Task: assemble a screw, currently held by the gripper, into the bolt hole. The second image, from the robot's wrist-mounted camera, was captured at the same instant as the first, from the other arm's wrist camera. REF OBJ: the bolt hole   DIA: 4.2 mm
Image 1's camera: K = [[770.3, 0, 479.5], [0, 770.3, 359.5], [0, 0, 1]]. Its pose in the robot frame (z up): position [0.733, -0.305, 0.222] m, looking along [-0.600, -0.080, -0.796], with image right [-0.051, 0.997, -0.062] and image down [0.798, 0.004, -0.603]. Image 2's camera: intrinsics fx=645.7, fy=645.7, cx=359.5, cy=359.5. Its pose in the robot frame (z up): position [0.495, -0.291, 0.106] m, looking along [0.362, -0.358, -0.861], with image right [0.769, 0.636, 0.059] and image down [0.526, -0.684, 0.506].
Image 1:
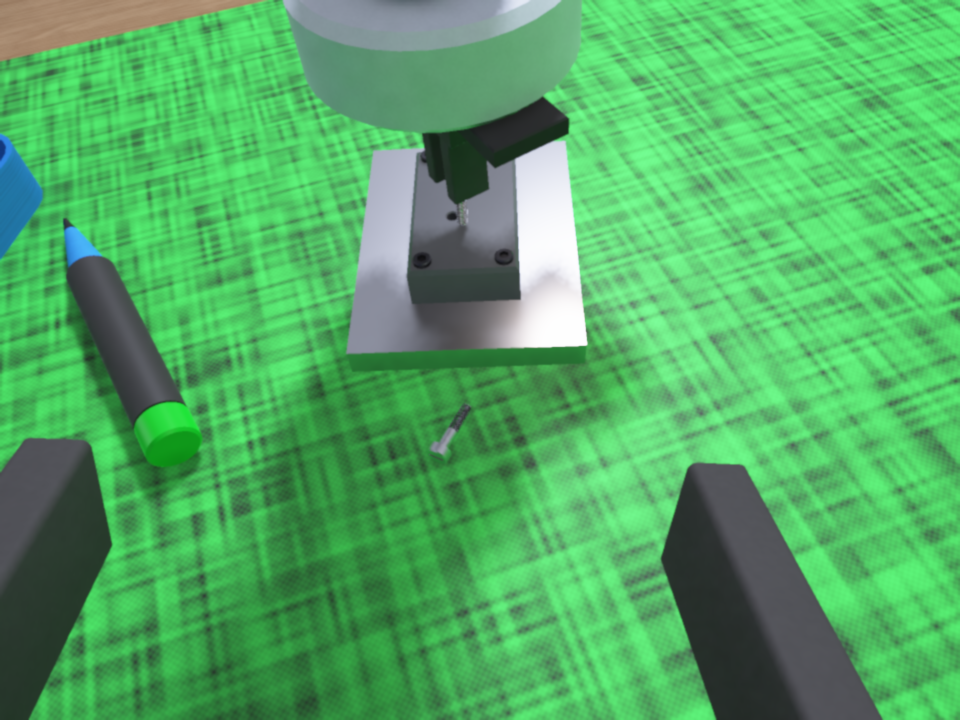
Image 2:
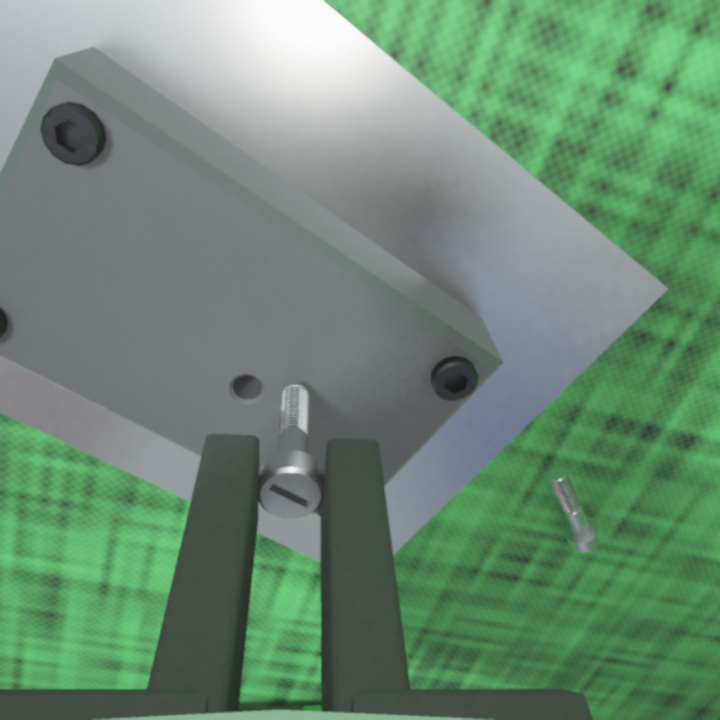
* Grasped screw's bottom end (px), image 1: [462, 222]
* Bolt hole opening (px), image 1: [452, 215]
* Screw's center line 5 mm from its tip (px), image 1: [461, 211]
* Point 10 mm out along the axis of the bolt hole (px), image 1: [449, 195]
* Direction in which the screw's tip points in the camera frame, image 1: [0.03, 0.62, 0.78]
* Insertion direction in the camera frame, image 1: [0.06, 0.60, 0.80]
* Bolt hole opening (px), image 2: [247, 389]
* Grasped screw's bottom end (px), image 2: [295, 395]
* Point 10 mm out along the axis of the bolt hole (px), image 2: [240, 431]
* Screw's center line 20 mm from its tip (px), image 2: [291, 485]
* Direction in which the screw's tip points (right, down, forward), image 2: [-0.06, -0.47, 0.88]
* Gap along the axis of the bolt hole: 2 mm
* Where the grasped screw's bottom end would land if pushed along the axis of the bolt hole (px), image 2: [295, 388]
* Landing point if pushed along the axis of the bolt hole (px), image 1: [463, 226]
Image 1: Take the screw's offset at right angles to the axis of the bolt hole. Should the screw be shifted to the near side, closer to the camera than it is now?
No
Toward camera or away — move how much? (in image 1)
6 mm away from the camera.
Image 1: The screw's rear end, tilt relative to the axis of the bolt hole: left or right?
Right
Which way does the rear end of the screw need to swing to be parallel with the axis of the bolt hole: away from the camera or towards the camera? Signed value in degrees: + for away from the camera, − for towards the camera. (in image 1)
-1
